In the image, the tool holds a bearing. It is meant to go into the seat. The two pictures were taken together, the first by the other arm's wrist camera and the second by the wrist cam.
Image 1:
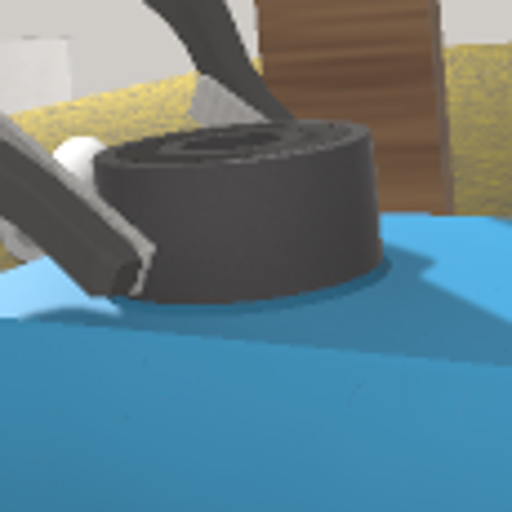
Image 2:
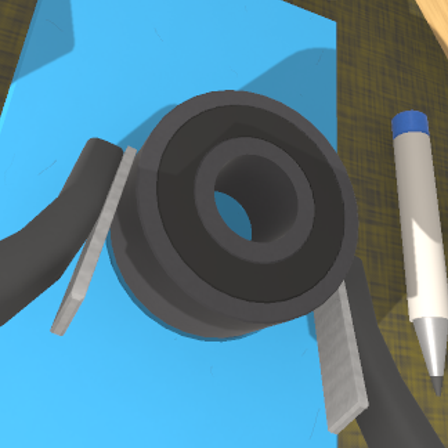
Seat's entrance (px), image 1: [246, 274]
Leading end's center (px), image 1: [244, 266]
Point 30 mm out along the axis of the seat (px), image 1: [226, 65]
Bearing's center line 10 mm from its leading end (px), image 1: [237, 197]
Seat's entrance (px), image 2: [214, 228]
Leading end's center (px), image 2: [215, 228]
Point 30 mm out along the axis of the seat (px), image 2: [290, 169]
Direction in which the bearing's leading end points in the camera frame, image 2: [-0.42, 0.38, 0.82]
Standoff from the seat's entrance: 1.1 mm
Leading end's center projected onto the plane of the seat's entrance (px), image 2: [213, 230]
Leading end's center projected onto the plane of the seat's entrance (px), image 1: [245, 274]

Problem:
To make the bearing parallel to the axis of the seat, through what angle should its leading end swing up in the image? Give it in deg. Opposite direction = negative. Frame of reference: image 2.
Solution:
-1

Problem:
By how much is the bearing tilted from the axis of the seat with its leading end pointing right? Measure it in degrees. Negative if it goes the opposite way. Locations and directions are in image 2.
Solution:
0

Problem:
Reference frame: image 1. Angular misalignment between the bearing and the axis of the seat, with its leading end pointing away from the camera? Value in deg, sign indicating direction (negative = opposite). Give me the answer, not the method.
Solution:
0
